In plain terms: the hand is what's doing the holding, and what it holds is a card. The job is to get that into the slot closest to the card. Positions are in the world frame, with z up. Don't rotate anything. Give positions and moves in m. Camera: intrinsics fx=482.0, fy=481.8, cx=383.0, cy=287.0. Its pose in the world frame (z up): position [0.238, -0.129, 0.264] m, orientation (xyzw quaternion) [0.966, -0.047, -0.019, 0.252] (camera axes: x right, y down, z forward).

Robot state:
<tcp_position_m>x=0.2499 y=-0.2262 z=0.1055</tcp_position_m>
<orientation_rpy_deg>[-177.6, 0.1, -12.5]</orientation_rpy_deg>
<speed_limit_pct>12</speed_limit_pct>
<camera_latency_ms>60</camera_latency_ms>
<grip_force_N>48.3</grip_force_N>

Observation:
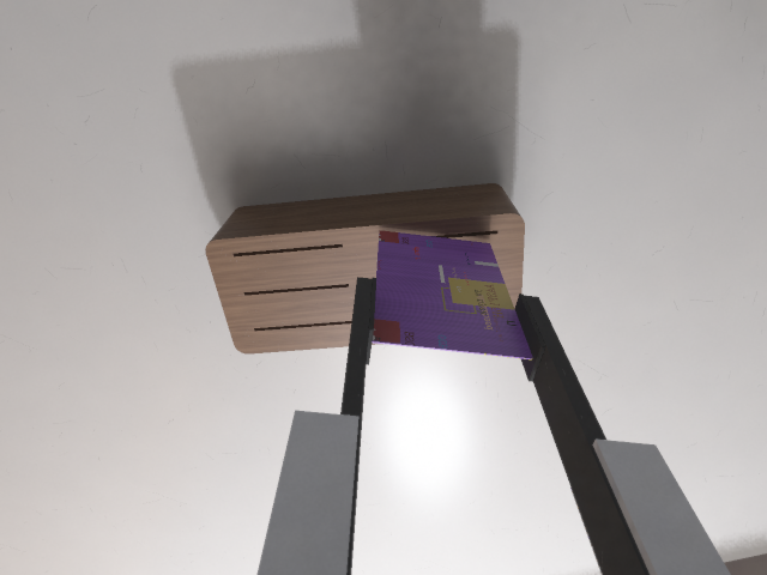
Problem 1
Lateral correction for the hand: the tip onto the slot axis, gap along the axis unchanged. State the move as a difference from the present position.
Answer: x=0.0030 y=-0.0006 z=0.0000
